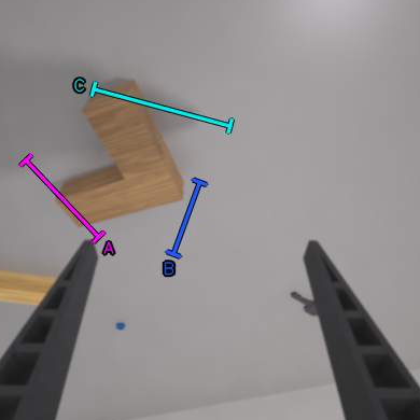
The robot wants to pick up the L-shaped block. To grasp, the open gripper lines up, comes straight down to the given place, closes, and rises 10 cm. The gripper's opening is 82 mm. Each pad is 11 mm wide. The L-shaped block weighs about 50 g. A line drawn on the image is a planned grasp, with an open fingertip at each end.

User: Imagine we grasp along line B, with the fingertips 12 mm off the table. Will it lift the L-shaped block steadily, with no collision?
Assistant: No
